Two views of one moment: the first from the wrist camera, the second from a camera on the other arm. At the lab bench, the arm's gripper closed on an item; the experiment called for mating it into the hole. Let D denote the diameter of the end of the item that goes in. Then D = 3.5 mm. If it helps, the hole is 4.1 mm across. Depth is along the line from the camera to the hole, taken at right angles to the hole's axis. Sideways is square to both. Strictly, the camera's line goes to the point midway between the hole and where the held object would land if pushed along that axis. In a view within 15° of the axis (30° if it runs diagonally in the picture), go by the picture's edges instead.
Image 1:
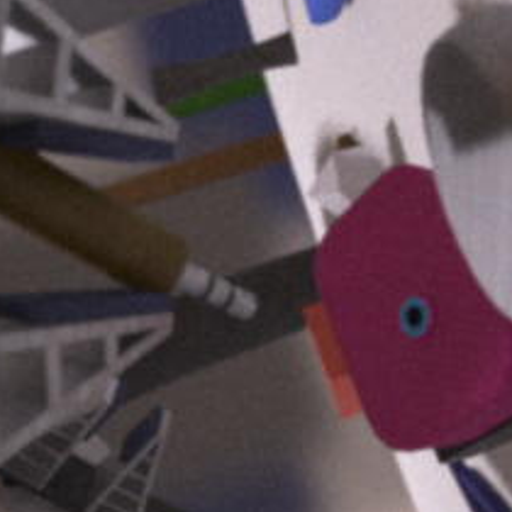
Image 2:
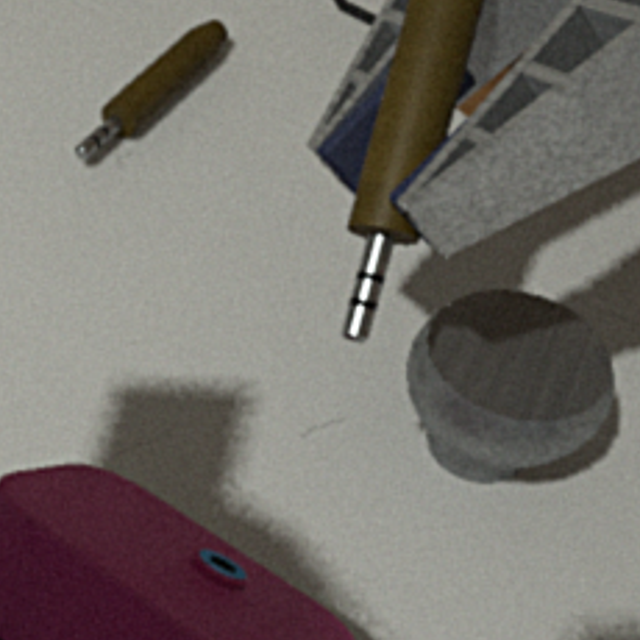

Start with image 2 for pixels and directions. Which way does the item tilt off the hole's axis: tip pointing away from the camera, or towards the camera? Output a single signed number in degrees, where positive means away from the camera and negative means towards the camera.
-13.2
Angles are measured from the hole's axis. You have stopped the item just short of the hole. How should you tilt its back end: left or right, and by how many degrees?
Right, 13.6°
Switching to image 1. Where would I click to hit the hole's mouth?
(414, 316)
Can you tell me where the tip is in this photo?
(251, 309)
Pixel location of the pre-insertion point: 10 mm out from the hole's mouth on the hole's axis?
(373, 315)
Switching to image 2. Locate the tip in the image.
(353, 340)
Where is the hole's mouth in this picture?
(222, 564)
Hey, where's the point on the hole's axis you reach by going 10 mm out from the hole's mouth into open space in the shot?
(257, 503)
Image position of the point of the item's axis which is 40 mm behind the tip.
(435, 38)
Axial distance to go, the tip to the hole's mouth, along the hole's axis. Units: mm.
34.9 mm
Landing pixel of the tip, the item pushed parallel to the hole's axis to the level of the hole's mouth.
(227, 565)
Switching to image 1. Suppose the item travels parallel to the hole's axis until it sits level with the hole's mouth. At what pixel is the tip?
(417, 316)
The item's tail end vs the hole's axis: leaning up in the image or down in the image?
Up
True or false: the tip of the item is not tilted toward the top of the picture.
True
